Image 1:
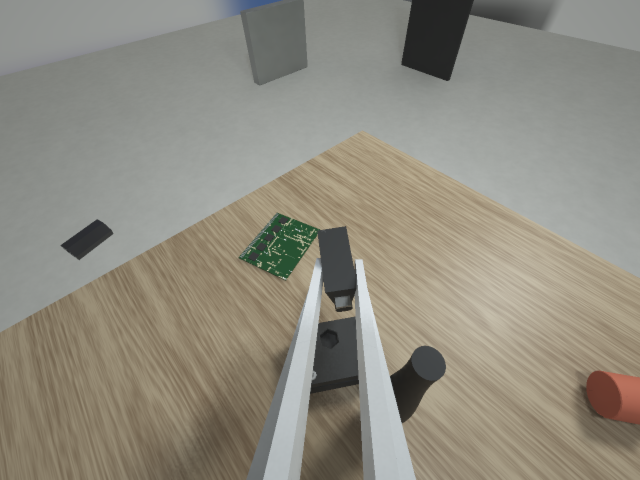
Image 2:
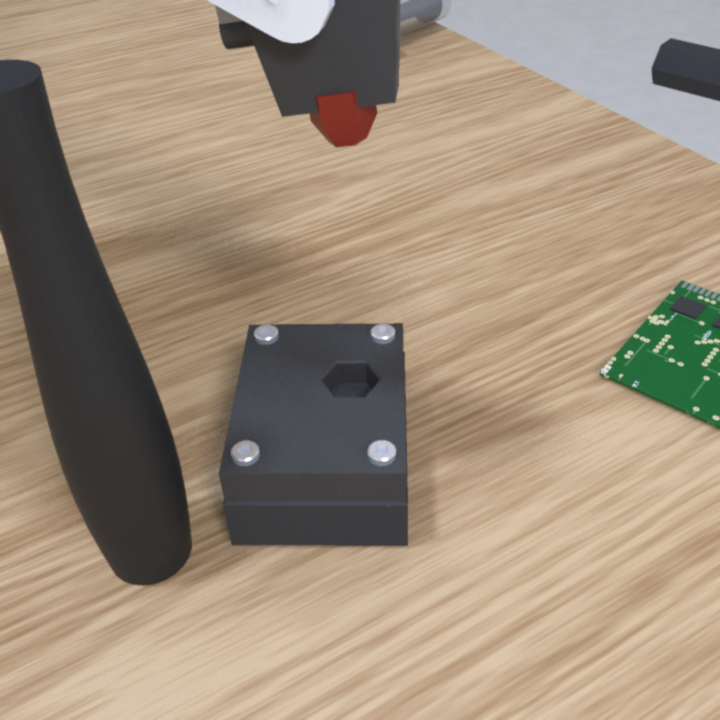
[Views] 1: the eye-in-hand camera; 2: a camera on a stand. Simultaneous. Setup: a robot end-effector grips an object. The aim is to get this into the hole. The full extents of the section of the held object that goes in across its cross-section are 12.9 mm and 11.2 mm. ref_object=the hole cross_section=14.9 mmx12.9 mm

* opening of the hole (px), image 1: (329, 338)
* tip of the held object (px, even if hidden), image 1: (340, 289)
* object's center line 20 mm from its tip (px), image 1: (339, 276)
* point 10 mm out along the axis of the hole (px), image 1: (329, 333)
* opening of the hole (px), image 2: (350, 378)
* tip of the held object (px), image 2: (347, 140)
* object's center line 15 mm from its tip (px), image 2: (334, 60)
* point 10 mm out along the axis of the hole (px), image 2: (349, 348)
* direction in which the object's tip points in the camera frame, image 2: [0.16, 0.81, 0.56]
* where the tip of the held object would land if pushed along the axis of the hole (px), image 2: (359, 400)
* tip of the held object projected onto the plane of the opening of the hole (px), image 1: (338, 333)
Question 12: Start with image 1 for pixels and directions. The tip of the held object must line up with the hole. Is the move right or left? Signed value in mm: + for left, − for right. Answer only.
7.3
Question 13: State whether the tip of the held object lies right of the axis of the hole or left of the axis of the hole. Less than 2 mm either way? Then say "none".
right
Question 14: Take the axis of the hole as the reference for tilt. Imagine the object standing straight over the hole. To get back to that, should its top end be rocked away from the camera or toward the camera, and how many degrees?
Away from the camera, 9 degrees.
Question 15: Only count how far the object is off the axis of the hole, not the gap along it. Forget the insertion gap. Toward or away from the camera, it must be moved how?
Toward the camera
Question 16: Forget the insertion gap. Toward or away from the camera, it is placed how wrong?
Too far away from the camera
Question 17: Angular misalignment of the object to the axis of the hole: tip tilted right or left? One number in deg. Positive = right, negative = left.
4
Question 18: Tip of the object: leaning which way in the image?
Right
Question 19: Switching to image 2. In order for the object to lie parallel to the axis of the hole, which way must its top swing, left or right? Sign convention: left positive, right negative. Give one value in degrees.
-7
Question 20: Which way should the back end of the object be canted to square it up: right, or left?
It should be canted right.
